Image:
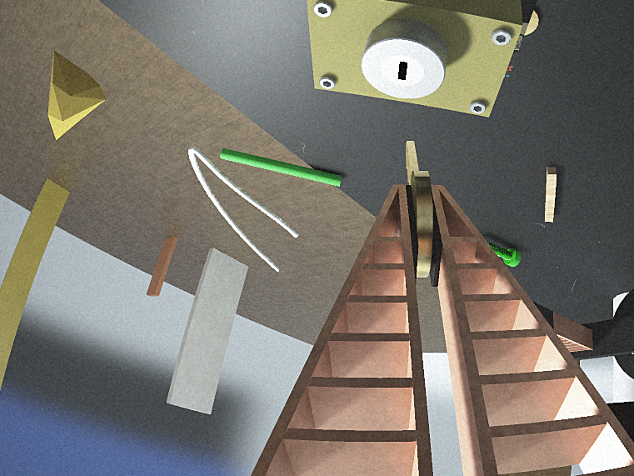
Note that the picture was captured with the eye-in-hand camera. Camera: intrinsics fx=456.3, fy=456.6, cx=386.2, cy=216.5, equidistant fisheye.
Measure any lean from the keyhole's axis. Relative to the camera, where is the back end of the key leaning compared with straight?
Toward the camera
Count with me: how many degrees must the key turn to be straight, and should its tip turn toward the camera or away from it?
31 degrees, toward the camera.
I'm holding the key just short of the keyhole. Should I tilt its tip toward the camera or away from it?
Toward the camera.
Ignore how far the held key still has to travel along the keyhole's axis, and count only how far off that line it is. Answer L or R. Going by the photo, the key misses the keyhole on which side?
R
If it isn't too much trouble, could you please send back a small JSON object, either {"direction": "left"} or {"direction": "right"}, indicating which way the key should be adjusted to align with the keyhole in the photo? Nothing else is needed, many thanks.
{"direction": "left"}
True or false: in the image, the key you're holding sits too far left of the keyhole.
False
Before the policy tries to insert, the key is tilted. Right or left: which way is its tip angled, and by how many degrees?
Left, 6 degrees
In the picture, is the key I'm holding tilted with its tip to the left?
Yes
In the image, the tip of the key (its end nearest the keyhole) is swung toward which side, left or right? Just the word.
left
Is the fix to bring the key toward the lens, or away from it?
Toward the lens, 3 mm.
